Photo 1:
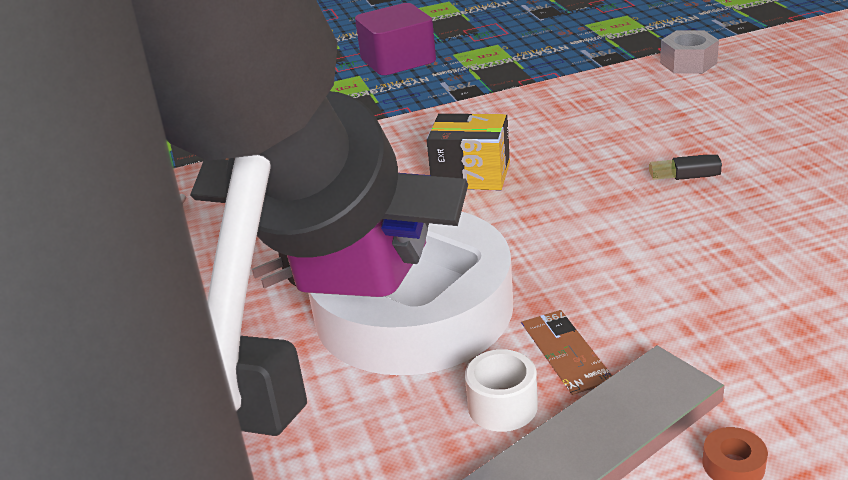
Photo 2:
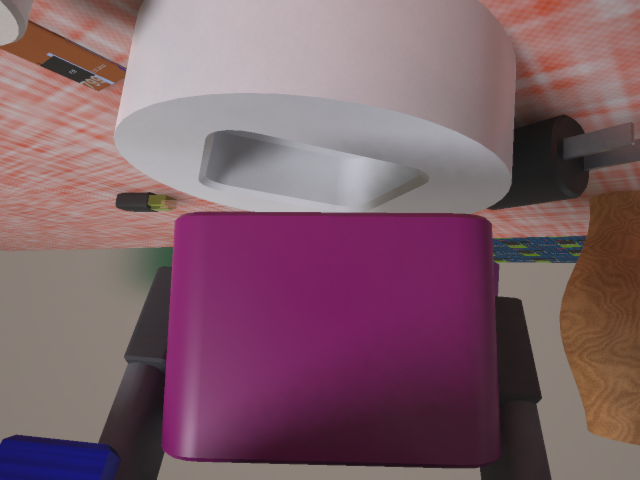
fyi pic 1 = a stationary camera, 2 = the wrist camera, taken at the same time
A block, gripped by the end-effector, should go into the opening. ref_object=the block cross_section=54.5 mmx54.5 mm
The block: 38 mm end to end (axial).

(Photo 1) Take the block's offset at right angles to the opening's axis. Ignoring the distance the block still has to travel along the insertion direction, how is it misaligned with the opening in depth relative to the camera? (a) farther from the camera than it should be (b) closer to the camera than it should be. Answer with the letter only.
b
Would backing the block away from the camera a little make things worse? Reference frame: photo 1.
No
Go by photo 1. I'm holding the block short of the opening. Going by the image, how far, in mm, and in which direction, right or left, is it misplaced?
25 mm, left
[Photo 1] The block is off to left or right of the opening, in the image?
Left
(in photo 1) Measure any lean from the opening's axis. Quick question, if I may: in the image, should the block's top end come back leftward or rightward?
It should come back 4.1° rightward.
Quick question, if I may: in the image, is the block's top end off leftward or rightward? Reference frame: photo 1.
It is off 4.1° leftward.
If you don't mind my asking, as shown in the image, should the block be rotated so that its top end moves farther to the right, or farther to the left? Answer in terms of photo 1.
Its top end should move 4.1° farther to the right.
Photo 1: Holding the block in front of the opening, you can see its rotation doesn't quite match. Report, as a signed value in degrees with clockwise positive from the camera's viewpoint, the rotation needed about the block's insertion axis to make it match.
+19.1 degrees
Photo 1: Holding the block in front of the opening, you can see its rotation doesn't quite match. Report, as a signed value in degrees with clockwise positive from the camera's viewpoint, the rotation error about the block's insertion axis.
-19.1 degrees
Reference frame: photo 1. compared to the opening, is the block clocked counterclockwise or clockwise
counterclockwise
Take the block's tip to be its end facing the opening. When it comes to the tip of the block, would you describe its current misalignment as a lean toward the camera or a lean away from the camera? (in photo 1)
Toward
